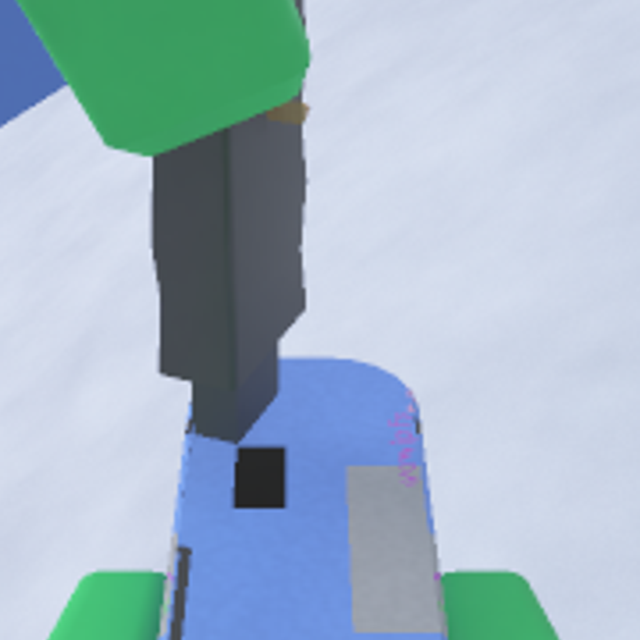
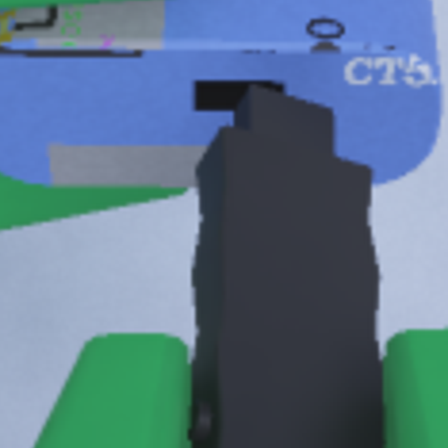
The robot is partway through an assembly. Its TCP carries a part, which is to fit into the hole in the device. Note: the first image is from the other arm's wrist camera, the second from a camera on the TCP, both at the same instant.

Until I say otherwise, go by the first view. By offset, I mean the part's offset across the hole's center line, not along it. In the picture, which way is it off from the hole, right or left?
left
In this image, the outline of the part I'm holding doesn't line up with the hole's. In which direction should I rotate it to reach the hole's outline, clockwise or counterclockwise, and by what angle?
Counterclockwise, 23°.
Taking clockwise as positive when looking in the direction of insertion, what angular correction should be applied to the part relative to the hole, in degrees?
-23°
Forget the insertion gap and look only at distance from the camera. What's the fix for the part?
Move it toward the camera.
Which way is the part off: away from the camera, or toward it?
away
